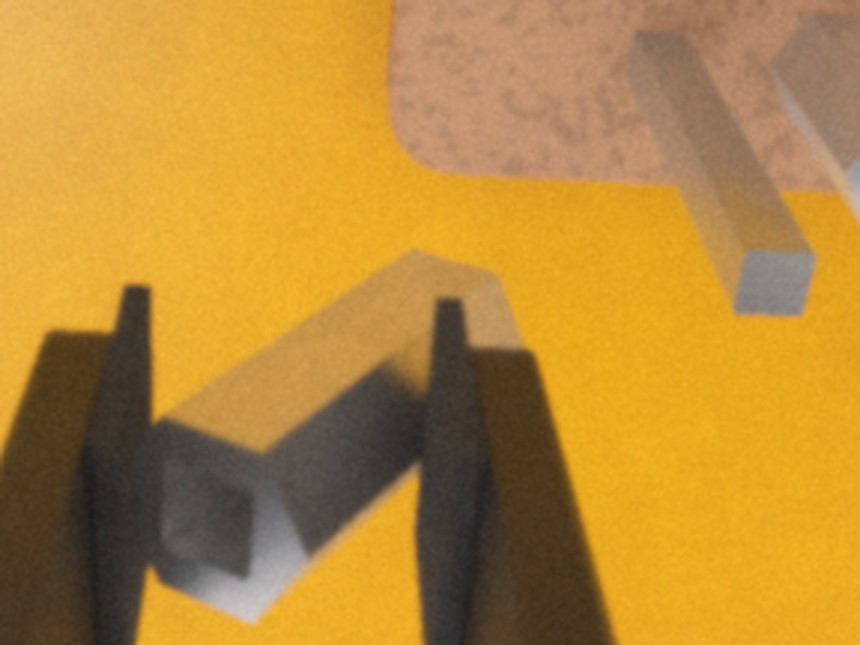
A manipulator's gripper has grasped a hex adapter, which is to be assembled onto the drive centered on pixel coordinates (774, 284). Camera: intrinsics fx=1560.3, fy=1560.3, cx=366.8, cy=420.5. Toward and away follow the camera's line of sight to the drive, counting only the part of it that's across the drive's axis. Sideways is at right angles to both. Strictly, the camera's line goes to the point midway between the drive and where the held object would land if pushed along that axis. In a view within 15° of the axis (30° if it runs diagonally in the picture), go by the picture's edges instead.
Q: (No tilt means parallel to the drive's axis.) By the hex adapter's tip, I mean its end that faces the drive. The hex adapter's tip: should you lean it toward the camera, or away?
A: toward
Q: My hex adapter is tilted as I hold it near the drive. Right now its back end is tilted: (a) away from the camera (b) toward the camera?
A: b
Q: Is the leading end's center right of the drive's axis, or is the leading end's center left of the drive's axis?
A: left
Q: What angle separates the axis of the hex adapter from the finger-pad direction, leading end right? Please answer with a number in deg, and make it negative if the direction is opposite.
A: 31.0
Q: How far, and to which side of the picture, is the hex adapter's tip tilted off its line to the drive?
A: 26.7° to the right
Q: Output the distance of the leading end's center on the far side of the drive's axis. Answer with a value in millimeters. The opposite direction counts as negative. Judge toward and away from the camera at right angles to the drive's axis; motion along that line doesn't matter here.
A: -14.0
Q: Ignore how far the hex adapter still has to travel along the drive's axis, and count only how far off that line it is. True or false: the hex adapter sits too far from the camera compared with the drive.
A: False
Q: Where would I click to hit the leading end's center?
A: (447, 333)
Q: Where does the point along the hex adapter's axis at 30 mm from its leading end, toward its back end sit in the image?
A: (234, 499)
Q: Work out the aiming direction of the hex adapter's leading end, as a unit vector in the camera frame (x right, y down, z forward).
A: [0.49, -0.40, 0.77]
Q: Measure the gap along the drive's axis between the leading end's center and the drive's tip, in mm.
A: 14.6 mm
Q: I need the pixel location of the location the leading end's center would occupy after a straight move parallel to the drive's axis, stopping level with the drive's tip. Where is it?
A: (436, 250)
